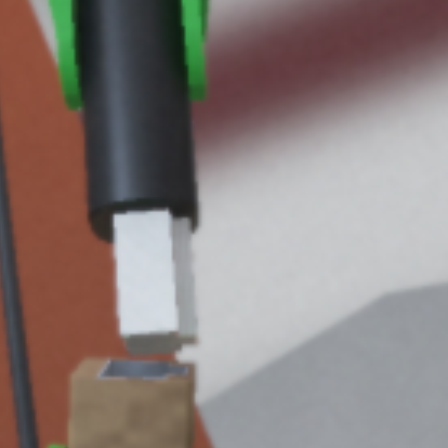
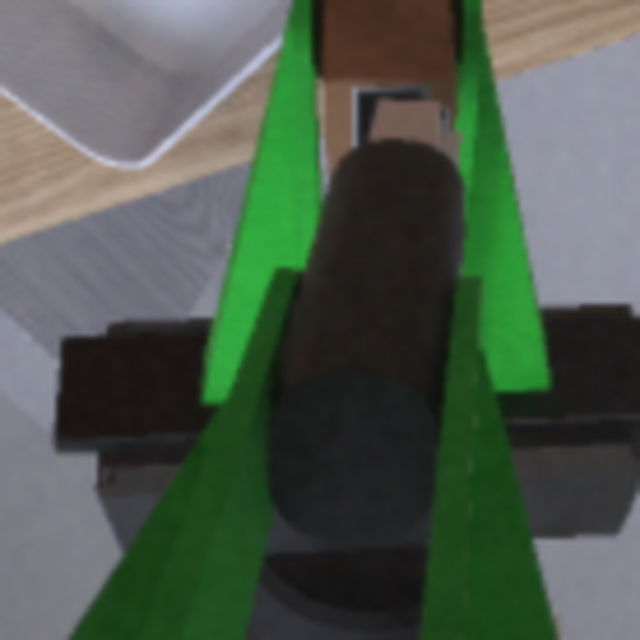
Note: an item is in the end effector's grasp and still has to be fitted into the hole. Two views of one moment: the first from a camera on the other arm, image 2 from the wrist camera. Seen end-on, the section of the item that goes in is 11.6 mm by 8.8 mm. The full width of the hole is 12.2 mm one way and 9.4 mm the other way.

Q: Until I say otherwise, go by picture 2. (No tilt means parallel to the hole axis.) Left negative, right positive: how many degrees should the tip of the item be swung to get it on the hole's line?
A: -6°
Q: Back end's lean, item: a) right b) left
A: b
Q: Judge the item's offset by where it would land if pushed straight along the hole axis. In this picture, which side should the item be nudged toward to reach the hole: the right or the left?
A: It should be nudged toward the left.
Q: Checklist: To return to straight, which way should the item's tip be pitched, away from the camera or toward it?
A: The tip should be pitched 21° toward the camera.
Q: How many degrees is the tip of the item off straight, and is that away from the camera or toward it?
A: 21°, away from the camera
